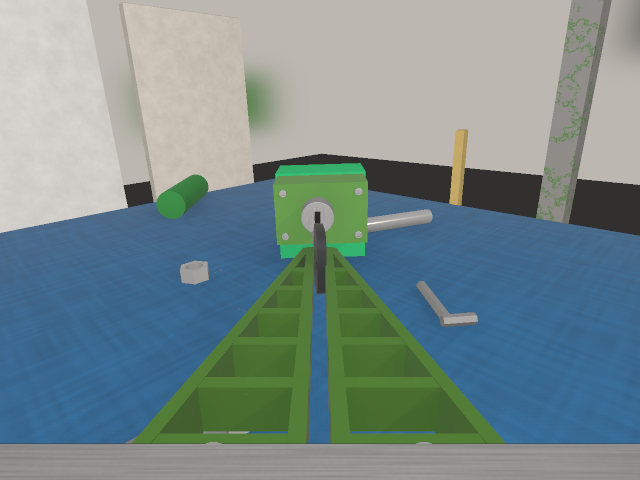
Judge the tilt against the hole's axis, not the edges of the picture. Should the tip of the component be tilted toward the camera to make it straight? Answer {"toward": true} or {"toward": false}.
{"toward": true}

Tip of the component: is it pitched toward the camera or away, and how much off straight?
Away, 3°

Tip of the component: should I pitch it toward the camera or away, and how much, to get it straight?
Toward, 3°

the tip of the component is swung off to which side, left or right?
left

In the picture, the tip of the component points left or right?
left

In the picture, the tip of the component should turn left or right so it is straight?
right

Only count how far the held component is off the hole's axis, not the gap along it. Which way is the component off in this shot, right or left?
It's off to the left.

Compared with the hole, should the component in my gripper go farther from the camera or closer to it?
It should go closer to the camera.
